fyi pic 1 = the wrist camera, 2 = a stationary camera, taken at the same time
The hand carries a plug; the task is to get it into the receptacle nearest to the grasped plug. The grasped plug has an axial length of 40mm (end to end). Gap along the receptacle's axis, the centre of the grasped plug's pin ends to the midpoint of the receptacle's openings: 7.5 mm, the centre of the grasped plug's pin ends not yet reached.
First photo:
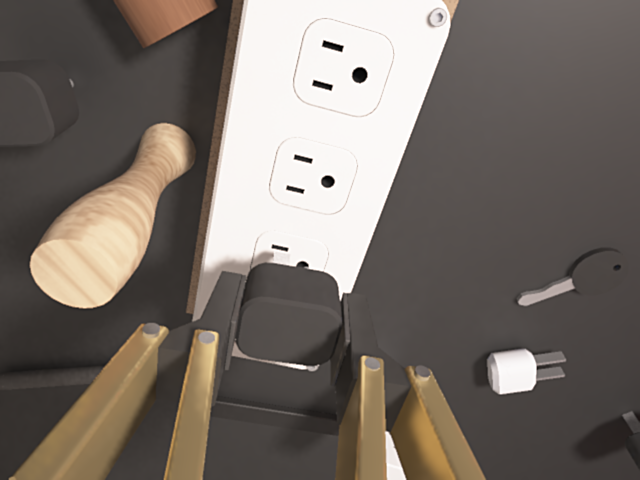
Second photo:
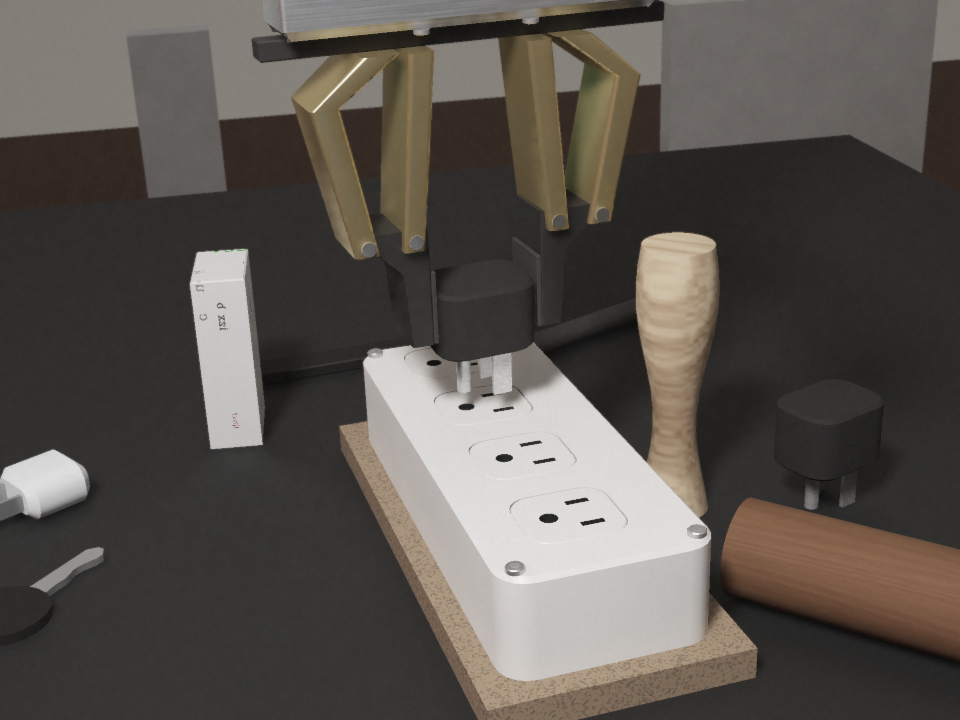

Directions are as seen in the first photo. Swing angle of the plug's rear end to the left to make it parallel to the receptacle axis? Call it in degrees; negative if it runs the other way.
1.1

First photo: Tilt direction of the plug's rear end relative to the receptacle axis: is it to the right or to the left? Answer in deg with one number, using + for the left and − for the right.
-1.1

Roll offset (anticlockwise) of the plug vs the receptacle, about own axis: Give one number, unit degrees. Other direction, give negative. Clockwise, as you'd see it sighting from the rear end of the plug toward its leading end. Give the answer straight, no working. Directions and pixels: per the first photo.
2.8

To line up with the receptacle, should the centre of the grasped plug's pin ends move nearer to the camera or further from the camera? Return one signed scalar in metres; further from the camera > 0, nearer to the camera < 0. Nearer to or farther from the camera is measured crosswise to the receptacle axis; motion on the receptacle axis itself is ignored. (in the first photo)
0.0024

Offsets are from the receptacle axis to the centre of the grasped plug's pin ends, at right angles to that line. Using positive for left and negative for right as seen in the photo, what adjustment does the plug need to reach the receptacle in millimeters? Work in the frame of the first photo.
+1.6 mm

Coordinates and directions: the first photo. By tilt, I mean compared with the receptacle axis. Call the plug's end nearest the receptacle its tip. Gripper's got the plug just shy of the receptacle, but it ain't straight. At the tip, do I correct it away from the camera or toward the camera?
Toward

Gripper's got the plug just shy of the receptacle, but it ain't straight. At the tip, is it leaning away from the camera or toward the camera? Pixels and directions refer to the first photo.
Away
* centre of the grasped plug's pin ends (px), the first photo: [292, 269]
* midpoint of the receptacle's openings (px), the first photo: [288, 263]
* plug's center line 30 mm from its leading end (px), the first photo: [289, 316]
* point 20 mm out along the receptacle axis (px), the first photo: [285, 293]
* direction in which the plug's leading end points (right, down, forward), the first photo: [-0.02, -0.49, 0.87]
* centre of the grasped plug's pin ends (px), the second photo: [481, 387]
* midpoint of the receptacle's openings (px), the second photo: [483, 404]
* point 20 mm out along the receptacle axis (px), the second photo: [481, 349]
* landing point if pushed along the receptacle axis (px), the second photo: [481, 407]
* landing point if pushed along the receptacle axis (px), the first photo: [293, 258]

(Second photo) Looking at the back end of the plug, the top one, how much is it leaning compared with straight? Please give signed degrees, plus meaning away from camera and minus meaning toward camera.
-3.1°

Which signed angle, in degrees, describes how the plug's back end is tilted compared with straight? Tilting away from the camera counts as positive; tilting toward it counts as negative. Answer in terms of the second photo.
-3.1°
